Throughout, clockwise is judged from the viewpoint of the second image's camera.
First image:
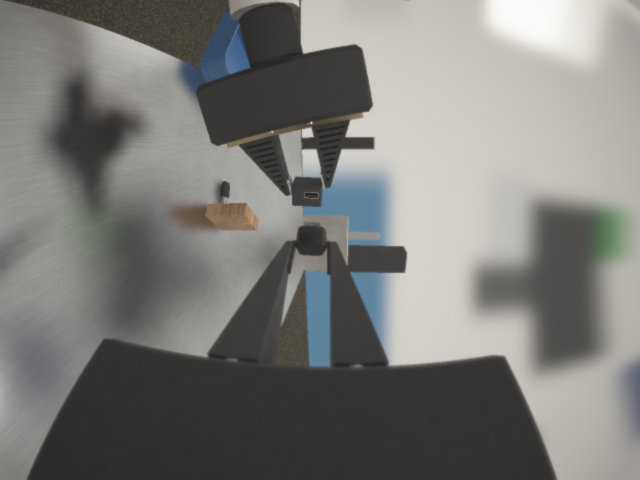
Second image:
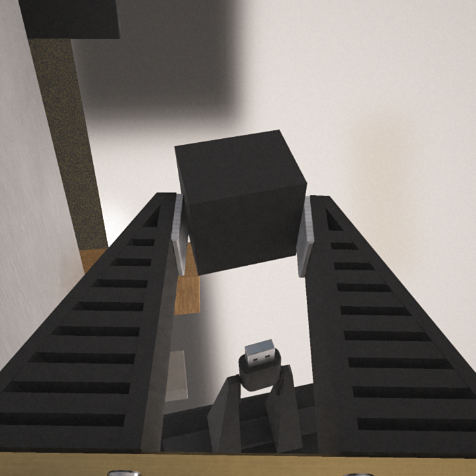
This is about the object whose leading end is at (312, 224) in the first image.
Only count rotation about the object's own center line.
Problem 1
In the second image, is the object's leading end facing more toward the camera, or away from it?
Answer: Toward
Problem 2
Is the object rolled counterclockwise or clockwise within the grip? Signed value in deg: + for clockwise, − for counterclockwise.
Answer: -4
